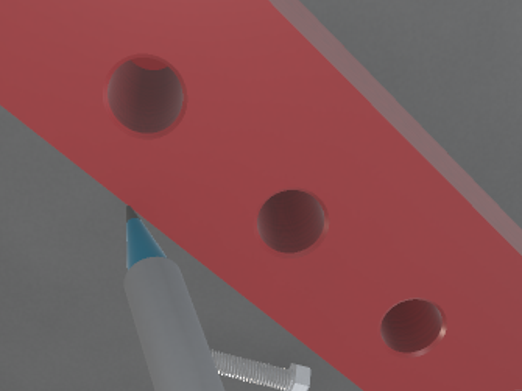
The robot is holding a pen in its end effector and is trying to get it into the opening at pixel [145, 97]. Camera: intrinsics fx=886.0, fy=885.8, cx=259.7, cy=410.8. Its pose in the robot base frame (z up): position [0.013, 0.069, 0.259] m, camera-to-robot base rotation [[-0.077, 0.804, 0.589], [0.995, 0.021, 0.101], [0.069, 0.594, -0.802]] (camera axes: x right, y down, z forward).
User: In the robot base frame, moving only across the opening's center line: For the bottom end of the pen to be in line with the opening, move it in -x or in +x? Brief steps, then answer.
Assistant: Move right ≈ 0.5 mm, along [0.12, 0.99, 0.00]
Move away from the camera ≈ -16.5 mm, along [0.99, -0.12, 0.00]
x: 0.5 × 0.12 + -16.5 × 0.99 = -16.3 mm
Final answer: -x
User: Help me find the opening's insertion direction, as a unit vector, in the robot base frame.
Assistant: [0.00, 0.00, -1.00]
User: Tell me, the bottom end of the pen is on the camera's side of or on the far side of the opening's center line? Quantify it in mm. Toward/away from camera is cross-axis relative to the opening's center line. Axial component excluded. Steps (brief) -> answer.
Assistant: Leading end at [128, 207], opening at [145, 97]
Gap along the axis ≈ 0.3 mm
Pushed straight in, it lands at [128, 207]
Its miss has a component of 110.5 px away from the camera
Scale that way ≈ 6.68 px/mm
Offset = 110.5 / 6.68 = 16.5 mm
Final answer: 16.5 mm to the far side
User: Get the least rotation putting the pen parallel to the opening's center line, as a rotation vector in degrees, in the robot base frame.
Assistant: [14, -10, 0]
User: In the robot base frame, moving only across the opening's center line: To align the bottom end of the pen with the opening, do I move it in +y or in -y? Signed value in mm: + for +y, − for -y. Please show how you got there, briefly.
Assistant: Move right ≈ 0.5 mm, along [0.12, 0.99, 0.00]
Move away from the camera ≈ -16.5 mm, along [0.99, -0.12, 0.00]
y: 0.5 × 0.99 + -16.5 × -0.12 = 2.5 mm
Final answer: 2.5
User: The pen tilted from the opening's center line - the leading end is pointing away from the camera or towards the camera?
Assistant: Towards
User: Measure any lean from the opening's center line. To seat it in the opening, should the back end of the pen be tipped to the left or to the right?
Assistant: left
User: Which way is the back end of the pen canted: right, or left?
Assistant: It's canted right.
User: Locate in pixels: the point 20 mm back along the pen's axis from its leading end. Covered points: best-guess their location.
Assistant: [156, 291]
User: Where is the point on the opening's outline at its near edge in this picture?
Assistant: [149, 59]
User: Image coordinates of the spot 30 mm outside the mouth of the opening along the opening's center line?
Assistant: [135, 180]
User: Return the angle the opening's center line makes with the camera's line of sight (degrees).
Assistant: 17
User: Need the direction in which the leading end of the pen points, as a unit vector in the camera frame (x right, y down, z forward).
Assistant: [-0.28, -0.71, 0.64]
